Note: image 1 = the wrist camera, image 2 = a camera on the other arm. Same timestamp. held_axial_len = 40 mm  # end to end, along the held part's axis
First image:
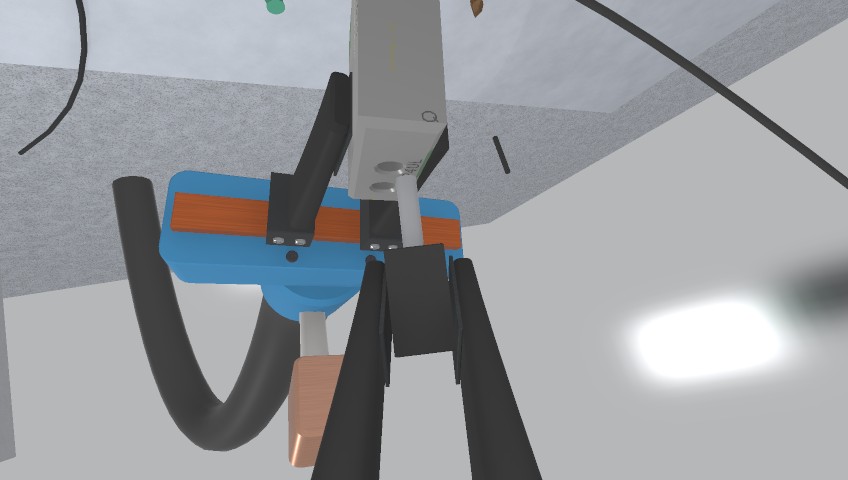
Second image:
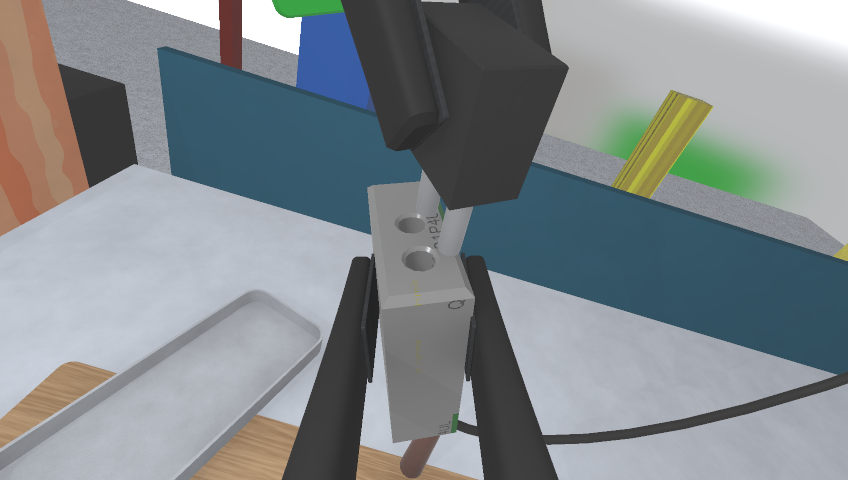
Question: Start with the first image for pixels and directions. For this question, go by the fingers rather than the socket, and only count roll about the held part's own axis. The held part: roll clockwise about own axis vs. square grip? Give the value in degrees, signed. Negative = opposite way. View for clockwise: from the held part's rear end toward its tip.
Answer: 0

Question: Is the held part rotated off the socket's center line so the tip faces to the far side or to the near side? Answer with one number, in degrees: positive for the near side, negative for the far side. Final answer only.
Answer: 8

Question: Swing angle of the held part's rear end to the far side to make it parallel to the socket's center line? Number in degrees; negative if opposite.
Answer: -8

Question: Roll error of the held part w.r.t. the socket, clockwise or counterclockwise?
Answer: Counterclockwise

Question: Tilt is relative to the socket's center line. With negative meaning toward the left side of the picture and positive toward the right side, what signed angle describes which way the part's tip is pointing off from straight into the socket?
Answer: -5°

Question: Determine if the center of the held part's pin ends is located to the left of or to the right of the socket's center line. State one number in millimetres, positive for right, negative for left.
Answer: 4.9

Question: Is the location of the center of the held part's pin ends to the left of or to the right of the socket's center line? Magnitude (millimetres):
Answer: Right, 4.9 mm
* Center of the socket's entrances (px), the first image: (386, 178)
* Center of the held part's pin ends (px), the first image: (406, 184)
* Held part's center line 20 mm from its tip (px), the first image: (415, 263)
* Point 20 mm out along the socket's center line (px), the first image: (388, 256)
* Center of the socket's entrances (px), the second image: (415, 239)
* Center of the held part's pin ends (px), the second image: (437, 228)
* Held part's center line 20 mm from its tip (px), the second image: (455, 147)
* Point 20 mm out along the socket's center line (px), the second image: (415, 154)
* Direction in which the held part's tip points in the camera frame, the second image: [-0.14, 0.70, 0.70]
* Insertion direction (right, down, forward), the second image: [-0.01, 0.77, 0.64]
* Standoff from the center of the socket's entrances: 1.7 mm
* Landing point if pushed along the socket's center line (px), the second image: (436, 234)
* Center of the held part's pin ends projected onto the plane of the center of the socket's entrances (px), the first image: (406, 178)
